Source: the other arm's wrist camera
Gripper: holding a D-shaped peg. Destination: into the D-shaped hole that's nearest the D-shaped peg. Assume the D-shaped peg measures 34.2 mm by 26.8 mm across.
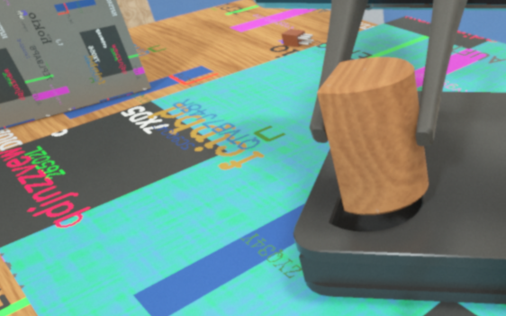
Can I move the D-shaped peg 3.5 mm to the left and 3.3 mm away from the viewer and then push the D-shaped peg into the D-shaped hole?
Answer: No. Tilt the D-shaped peg's top 4.1° to the right and 7.4° toward the viewer, pivoting on its lower end. Then make that move, and push it straight in.
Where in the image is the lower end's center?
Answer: (380, 191)
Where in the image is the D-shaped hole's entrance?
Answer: (371, 197)
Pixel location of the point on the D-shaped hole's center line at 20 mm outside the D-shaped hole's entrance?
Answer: (365, 148)
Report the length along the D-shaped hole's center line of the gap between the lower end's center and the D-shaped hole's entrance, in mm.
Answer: 4.6
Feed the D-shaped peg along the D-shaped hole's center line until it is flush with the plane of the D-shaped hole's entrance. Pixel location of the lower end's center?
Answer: (381, 202)
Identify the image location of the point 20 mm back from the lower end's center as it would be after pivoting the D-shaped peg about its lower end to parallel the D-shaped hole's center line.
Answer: (375, 140)
